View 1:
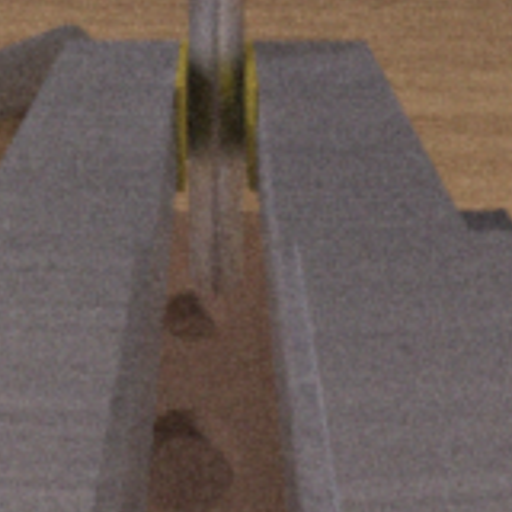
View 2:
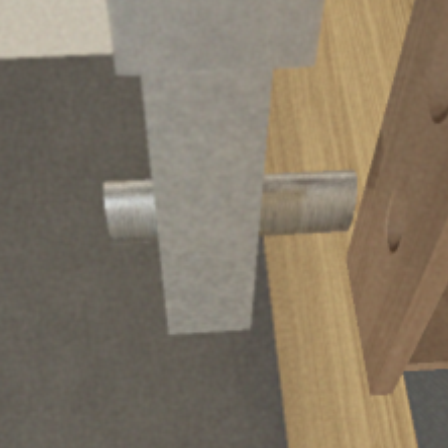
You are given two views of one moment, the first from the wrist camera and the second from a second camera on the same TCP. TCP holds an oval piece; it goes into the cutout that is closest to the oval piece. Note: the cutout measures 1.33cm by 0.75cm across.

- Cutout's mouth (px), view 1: [192, 313]
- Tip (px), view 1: [216, 271]
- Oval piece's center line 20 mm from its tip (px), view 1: [216, 120]
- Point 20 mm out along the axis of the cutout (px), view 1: [190, 168]
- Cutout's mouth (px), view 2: [394, 220]
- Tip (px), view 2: [349, 201]
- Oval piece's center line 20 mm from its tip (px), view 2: [217, 208]
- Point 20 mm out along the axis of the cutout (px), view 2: [263, 227]
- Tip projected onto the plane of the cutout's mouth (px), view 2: [392, 199]
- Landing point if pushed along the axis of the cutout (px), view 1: [216, 317]

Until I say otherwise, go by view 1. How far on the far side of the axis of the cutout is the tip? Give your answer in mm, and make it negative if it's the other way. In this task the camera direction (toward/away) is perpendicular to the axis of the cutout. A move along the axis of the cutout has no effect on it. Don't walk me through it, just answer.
-1

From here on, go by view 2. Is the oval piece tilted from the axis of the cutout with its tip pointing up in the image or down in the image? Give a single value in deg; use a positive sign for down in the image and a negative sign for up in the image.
0
